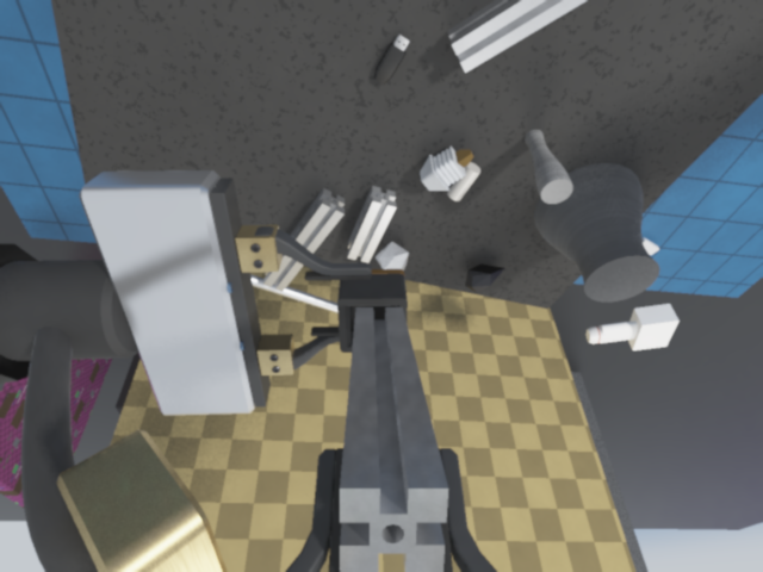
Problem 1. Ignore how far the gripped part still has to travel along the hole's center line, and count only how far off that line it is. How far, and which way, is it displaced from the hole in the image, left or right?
2.8 mm right

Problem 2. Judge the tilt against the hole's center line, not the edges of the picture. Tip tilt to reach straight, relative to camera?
19° toward the camera.

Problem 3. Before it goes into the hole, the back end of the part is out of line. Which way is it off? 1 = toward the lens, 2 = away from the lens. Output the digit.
1

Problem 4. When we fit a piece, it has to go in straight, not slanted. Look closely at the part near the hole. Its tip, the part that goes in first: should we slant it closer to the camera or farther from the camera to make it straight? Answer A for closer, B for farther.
A

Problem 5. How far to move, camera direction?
6.2 mm away from the camera.

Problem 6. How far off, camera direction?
6.2 mm too close to the camera.
